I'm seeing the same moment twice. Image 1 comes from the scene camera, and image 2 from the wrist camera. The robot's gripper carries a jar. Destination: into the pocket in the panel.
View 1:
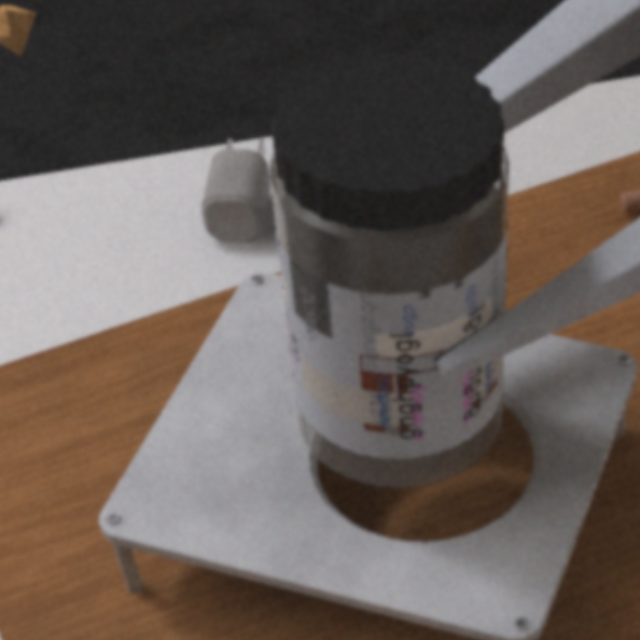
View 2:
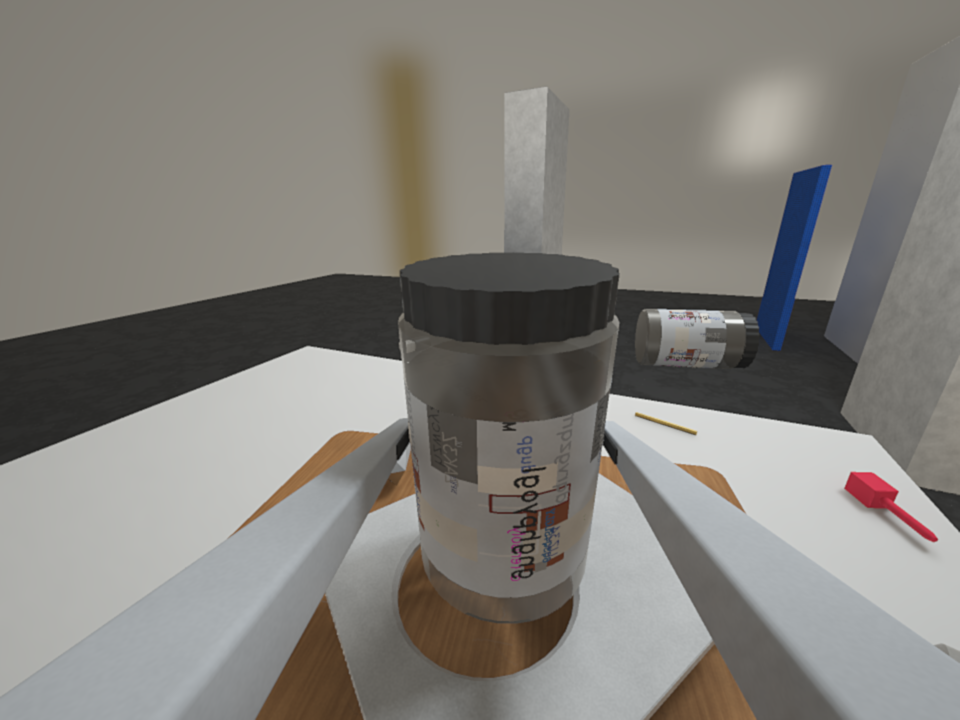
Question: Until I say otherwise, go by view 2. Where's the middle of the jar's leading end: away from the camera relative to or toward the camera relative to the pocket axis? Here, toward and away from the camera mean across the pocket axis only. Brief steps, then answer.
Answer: View 2: leading end at [503, 544], pocket at [485, 576]
View 1: leading end at [400, 416], pocket at [425, 452]
Let g be the gap along the axis, d the offset away from view 2's camera, and s the offset to the right in view 2
s ≈ 7.2 mm
In view 2 it looks 10.7 mm out along the axis: 0.63 g + 0.77 d - 0.03 s = 10.7
In view 1 it looks 11.7 mm out along the axis: 0.67 g - 0.4 d + 0.63 s = 11.7
Solving: g = 12.9 mm, d = 3.6 mm
Answer: away

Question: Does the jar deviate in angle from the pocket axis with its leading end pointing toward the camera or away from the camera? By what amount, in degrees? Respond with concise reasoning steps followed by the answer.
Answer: Leading end at [503, 544]
50 mm back along its center line: [504, 438]
If it were straight, that would be at [503, 435]
The difference has a component of 3.0 px toward the camera
At about 1.6 px/mm, that's 3.0 / 1.6 = 1.9 mm
Its rear end leans asin(1.9 / 50) = 2° that way, so its leading end points away from the camera
Answer: away, 2°
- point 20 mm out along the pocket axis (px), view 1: [422, 408]
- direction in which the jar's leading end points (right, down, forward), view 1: [-0.01, 0.62, 0.78]
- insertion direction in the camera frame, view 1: [0.01, 0.60, 0.80]
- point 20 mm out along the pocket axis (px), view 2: [484, 537]
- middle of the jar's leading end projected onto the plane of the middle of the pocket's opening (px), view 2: [503, 568]
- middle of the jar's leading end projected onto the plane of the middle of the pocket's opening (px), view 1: [402, 444]
